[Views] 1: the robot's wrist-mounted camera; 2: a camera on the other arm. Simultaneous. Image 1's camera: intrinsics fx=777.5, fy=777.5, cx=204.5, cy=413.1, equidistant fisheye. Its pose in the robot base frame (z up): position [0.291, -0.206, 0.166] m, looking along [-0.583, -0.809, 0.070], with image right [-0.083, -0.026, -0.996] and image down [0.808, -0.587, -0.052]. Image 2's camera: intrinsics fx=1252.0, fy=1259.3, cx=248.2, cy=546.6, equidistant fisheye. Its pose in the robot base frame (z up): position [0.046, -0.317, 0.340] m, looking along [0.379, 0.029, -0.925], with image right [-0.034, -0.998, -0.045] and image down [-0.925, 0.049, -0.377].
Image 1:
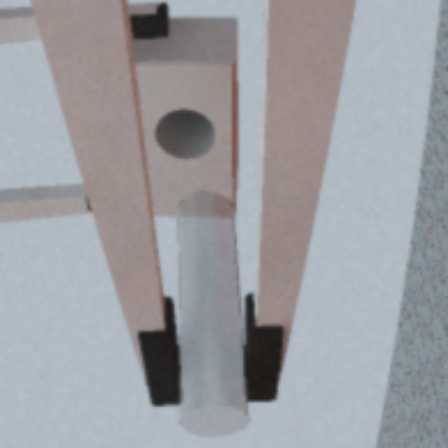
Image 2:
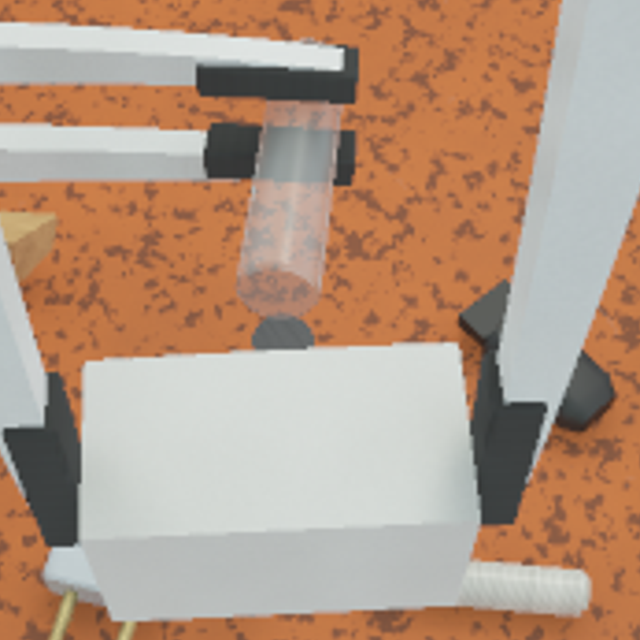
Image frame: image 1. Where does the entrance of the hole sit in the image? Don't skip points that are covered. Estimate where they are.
[185, 134]

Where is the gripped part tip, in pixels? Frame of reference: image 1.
[205, 208]

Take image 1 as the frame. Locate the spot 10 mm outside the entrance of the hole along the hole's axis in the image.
[182, 157]

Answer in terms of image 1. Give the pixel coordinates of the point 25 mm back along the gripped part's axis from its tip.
[209, 296]

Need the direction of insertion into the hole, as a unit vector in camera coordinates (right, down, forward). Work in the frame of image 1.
[0.06, -0.81, 0.58]

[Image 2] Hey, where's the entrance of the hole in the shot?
[249, 411]

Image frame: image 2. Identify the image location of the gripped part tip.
[277, 295]

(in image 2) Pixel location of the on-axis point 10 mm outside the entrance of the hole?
[247, 350]

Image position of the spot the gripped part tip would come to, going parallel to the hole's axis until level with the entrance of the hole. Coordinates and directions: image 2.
[284, 431]

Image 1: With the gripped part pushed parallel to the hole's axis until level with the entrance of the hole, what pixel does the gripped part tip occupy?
[211, 150]

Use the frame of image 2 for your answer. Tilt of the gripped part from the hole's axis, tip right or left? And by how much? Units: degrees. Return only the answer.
8.7° left

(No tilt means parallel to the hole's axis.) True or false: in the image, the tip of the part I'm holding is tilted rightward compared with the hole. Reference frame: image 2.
False

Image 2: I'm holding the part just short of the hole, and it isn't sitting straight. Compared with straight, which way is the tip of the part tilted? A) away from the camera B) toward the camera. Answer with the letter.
B

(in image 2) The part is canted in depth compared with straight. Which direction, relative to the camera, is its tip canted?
Toward the camera

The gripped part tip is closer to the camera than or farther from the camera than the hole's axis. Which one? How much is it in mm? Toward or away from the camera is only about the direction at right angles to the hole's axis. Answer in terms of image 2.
6.2 mm farther

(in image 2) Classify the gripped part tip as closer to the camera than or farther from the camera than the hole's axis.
Farther

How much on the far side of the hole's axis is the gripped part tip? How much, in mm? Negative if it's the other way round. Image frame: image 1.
3.8

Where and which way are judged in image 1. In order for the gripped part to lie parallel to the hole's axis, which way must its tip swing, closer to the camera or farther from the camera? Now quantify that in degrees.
7.9° farther

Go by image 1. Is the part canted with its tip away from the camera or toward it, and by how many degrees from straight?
Tip toward the camera, 7.9°
